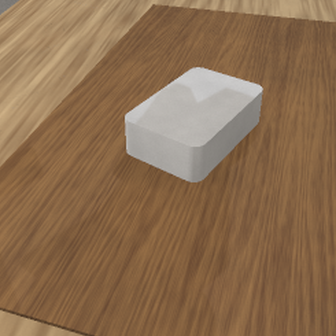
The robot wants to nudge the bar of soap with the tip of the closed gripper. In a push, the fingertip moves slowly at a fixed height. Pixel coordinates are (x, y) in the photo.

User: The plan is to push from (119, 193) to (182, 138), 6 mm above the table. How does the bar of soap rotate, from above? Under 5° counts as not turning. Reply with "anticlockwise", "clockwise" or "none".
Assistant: none
